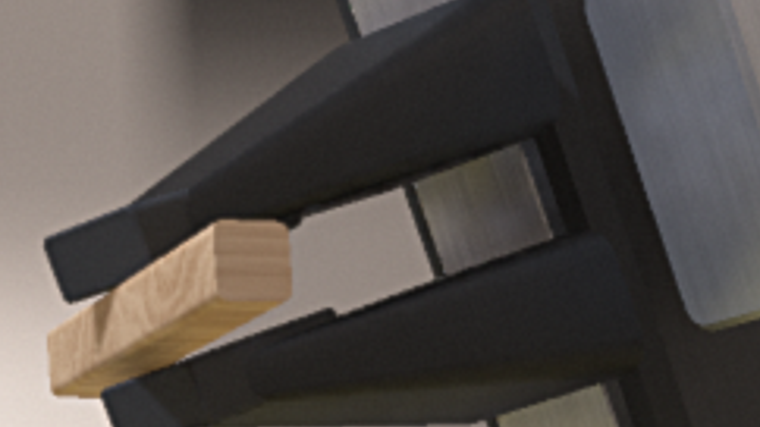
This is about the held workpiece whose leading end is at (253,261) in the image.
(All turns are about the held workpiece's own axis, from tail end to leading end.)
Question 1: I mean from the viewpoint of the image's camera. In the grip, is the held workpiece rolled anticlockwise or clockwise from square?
Clockwise

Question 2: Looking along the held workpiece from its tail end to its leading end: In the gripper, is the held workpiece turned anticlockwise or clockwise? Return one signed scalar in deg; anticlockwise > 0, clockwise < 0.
19
